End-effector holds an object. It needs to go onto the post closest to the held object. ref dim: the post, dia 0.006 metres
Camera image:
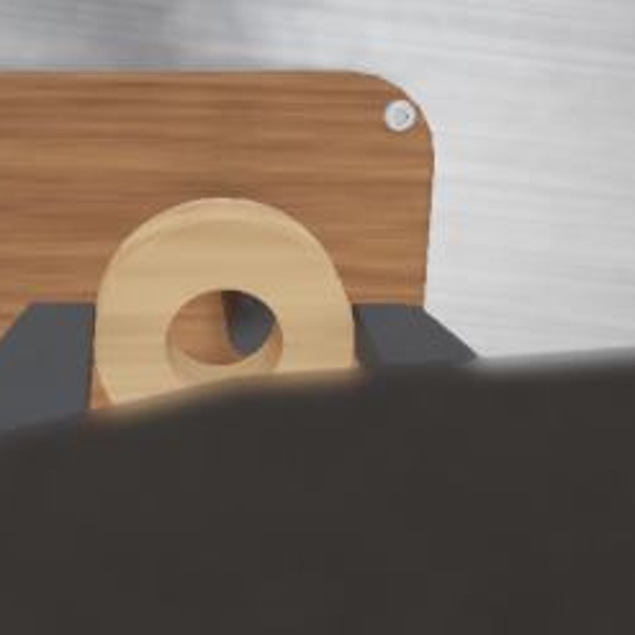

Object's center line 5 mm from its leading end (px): (222, 335)
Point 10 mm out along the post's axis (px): (264, 372)
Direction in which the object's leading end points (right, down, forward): [-0.02, -0.32, 0.95]

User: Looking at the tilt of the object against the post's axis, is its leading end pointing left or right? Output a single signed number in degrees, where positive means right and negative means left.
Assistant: 0
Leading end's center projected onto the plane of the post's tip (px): (212, 270)
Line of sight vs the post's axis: 24 deg
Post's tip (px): (255, 331)

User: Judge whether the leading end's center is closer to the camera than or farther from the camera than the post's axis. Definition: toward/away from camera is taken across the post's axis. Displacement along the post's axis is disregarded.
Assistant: Closer

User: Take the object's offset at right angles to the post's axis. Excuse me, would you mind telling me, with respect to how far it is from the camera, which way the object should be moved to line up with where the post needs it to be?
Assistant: Farther from the camera
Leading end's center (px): (219, 314)
